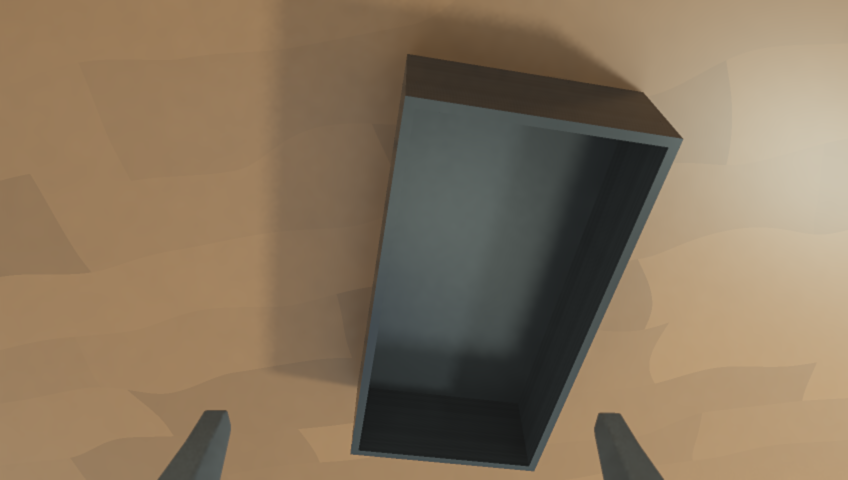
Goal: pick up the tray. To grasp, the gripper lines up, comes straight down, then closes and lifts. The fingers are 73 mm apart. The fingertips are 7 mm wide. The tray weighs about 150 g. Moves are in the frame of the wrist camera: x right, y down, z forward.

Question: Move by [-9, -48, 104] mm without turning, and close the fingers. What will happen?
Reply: The fingers miss it, and close on air.

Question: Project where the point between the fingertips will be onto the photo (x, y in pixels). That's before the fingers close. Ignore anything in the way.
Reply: [395, 207]

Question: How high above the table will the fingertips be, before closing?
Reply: 54 mm
